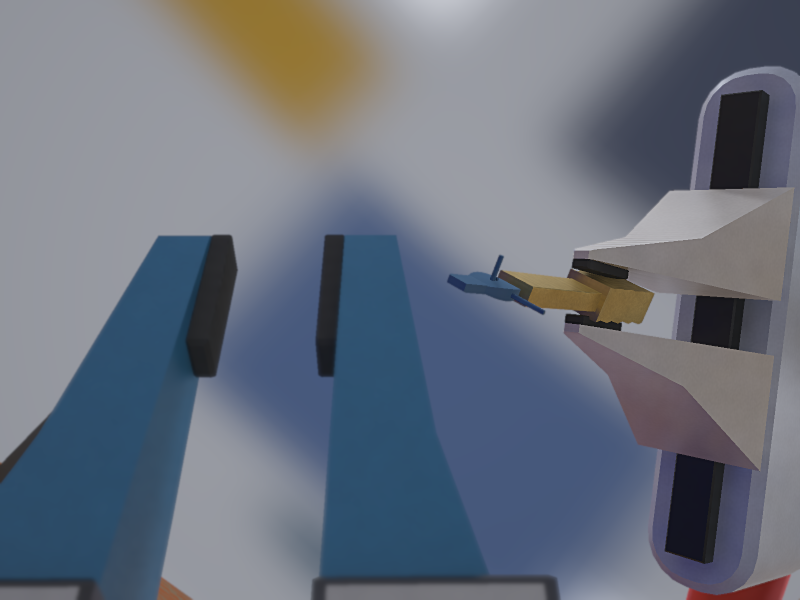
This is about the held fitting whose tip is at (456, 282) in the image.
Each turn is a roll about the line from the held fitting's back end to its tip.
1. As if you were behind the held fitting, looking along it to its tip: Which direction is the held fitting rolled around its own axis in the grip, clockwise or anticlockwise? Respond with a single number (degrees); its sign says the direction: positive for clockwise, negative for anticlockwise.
-20

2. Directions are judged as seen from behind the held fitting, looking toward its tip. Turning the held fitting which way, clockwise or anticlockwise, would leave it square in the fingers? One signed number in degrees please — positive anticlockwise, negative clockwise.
-20
